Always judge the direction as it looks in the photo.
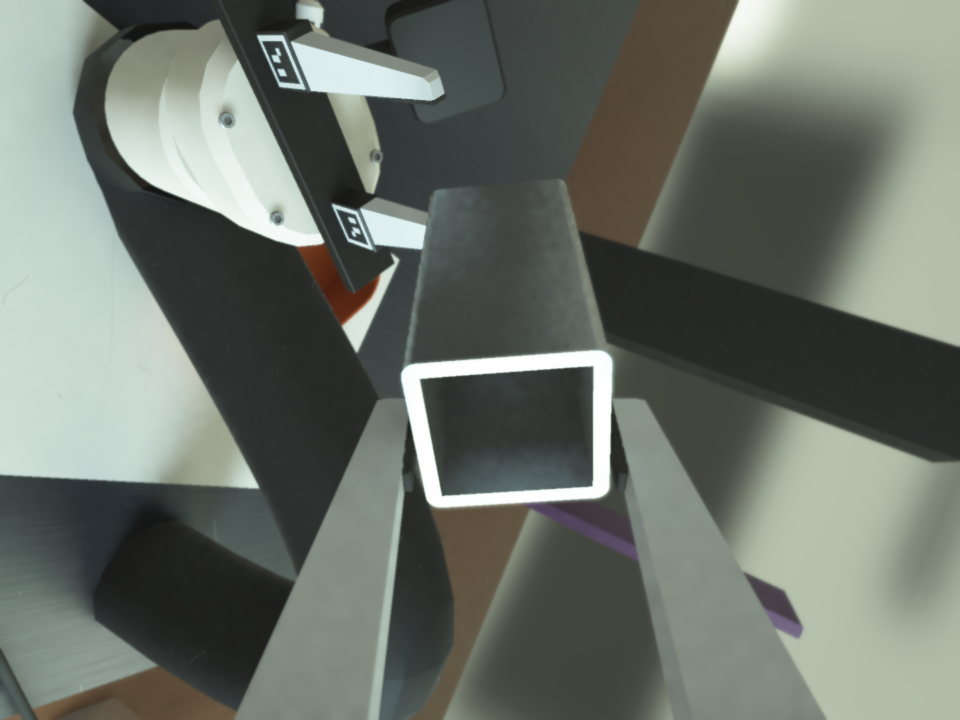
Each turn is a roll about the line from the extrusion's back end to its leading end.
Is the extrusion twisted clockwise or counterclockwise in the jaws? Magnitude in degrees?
6 deg counterclockwise
